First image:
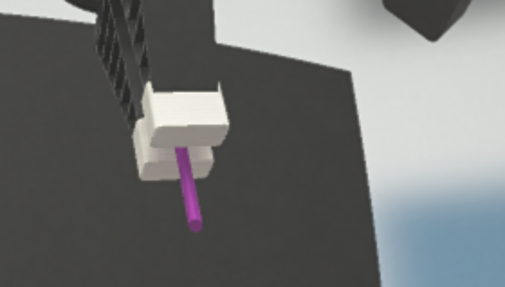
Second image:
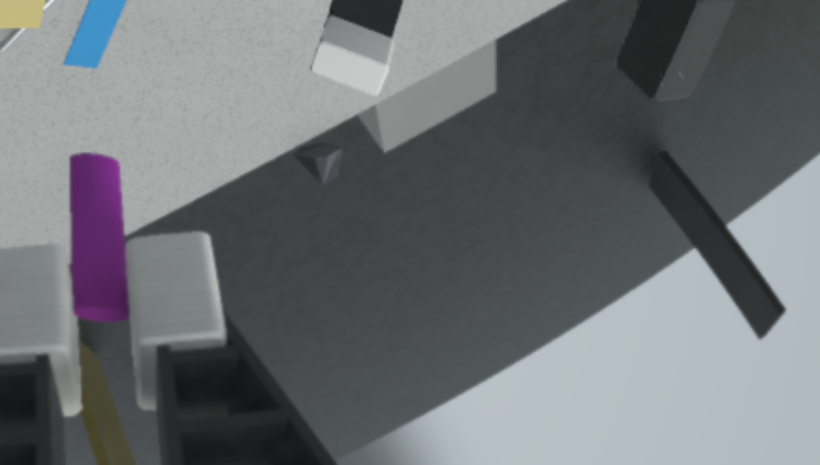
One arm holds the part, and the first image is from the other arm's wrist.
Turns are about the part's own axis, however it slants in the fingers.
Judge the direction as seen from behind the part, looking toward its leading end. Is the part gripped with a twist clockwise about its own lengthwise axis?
yes
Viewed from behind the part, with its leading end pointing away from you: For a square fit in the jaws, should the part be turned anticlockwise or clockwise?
anticlockwise
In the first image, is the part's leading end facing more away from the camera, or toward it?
toward
